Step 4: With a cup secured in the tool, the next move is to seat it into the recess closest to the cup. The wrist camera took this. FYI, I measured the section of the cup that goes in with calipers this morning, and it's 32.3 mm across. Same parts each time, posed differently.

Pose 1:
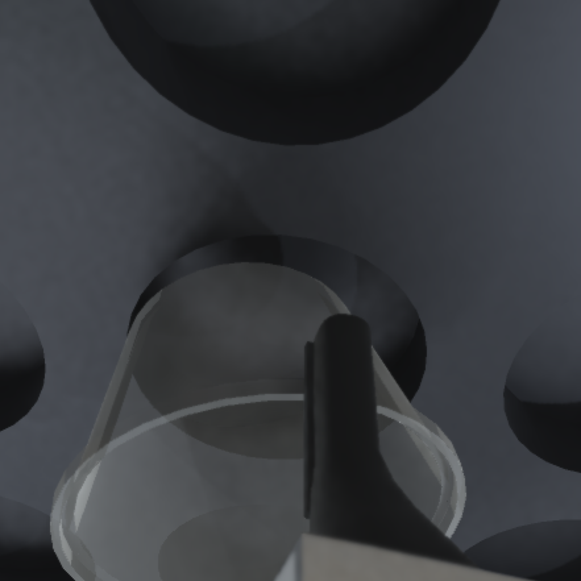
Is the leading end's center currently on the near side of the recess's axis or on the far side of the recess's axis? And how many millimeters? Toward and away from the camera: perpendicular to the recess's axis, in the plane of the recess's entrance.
3.7 mm to the near side

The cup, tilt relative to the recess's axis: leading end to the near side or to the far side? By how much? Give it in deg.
3° to the near side
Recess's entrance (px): [277, 362]

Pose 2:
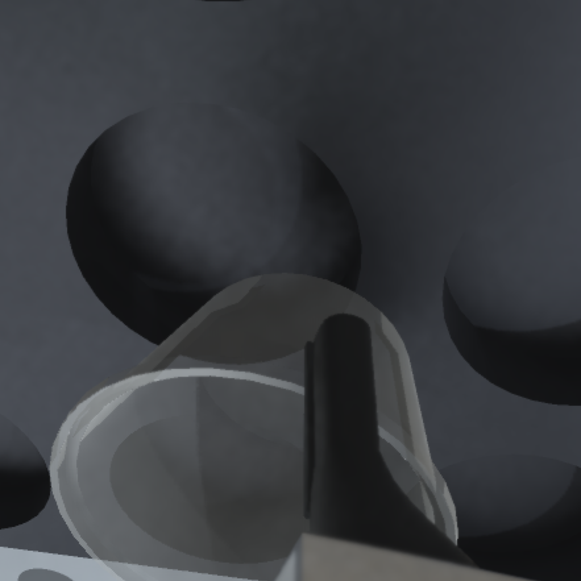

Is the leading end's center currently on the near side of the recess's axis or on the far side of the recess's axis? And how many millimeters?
6.2 mm to the far side
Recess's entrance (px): [213, 250]

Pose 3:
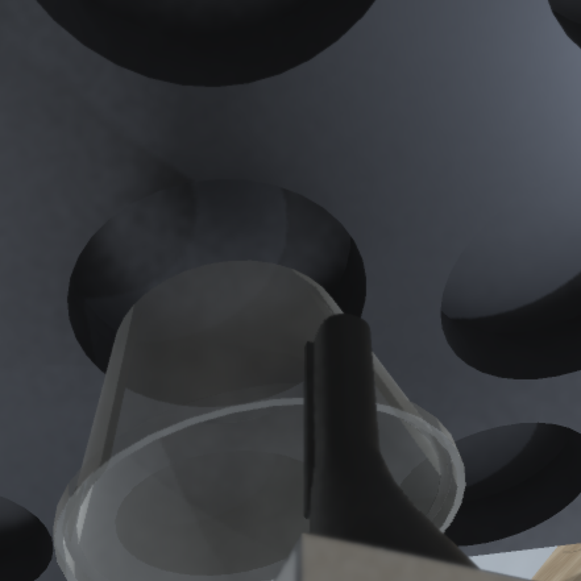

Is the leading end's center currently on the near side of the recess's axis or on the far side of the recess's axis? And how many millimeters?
0.7 mm to the near side

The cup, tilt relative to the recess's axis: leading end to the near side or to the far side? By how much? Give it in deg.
2° to the near side
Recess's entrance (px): [221, 308]

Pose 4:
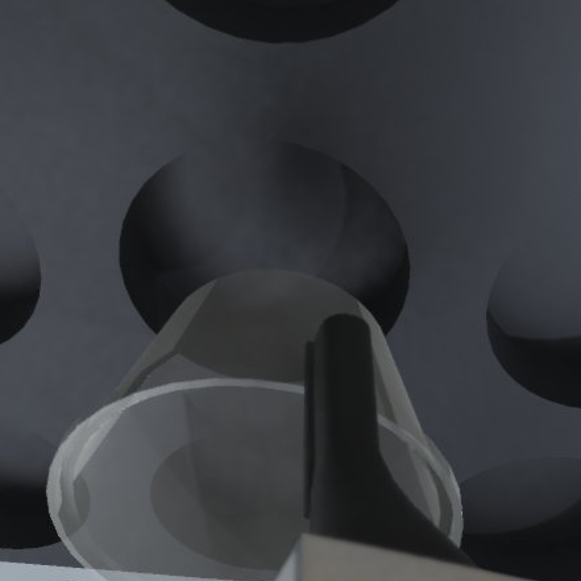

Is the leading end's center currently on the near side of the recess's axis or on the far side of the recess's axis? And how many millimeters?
4.1 mm to the far side

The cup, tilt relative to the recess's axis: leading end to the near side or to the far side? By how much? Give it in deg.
0°
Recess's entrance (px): [264, 276]

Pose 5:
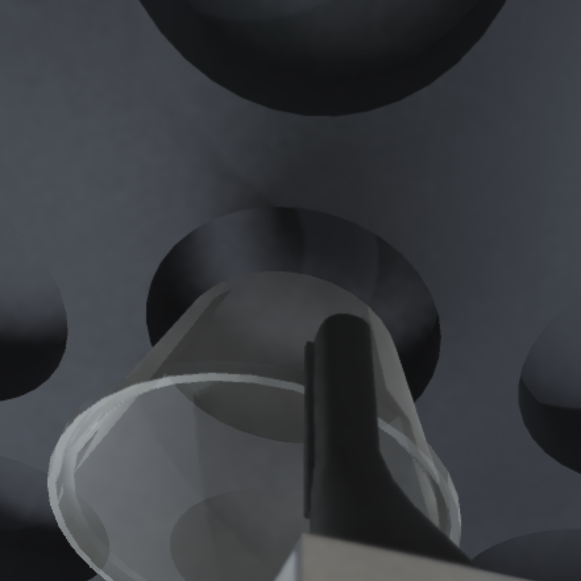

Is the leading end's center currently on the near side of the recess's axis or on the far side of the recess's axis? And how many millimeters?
0.0 mm

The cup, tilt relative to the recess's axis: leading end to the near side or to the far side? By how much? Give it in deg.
0°
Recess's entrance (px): [291, 340]

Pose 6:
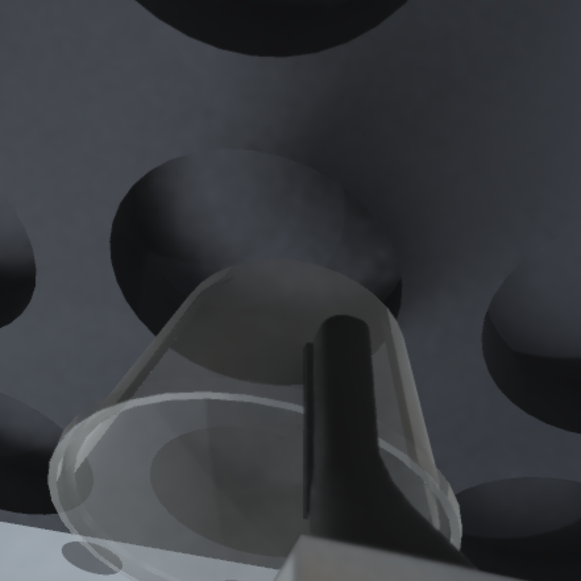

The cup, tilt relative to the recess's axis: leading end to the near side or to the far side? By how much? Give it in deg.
0°
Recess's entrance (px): [254, 283]
